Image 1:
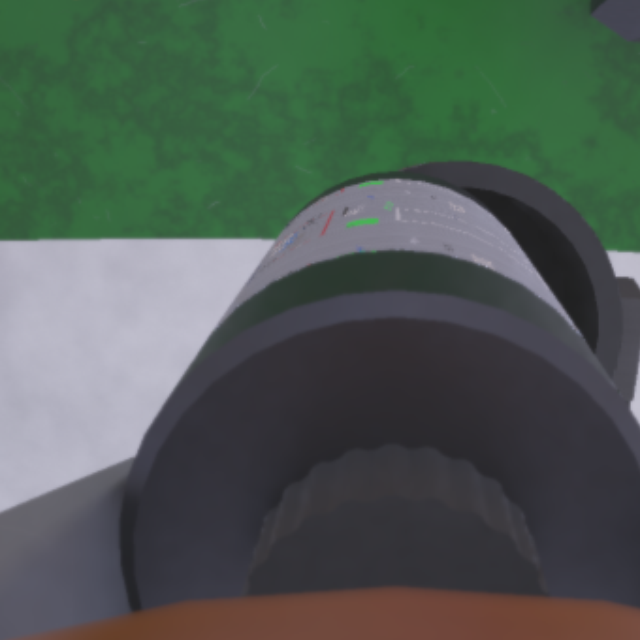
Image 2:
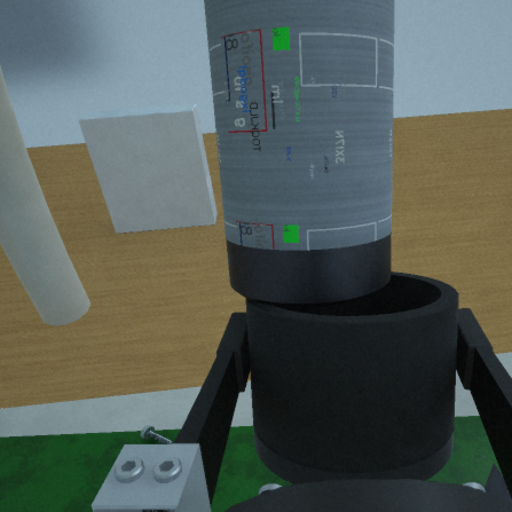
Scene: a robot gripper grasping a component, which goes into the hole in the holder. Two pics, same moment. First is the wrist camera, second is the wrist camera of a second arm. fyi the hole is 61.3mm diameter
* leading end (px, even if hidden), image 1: (395, 303)
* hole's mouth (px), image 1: (459, 328)
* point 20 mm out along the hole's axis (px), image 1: (466, 344)
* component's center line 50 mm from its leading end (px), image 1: (395, 369)
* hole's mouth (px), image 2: (350, 290)
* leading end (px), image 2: (310, 281)
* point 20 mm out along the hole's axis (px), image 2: (350, 233)
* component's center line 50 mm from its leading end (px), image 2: (305, 135)
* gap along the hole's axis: 0.0024 m
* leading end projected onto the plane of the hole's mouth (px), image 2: (310, 287)
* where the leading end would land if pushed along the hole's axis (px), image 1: (395, 302)
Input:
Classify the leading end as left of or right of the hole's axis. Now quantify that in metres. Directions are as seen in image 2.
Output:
left, 0.0141 m
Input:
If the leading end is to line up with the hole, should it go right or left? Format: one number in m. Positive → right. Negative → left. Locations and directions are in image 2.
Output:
+0.0141
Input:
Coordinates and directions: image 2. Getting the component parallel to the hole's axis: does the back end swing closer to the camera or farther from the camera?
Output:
farther
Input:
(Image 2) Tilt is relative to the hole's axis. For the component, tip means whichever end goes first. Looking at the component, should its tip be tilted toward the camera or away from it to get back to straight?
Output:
toward
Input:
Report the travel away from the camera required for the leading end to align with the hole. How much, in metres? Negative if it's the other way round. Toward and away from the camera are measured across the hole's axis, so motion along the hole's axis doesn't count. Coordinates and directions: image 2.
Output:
-0.0053
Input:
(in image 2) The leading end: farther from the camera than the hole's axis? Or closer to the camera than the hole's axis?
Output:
farther
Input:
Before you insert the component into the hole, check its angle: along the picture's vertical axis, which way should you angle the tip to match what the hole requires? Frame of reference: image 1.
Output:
Down
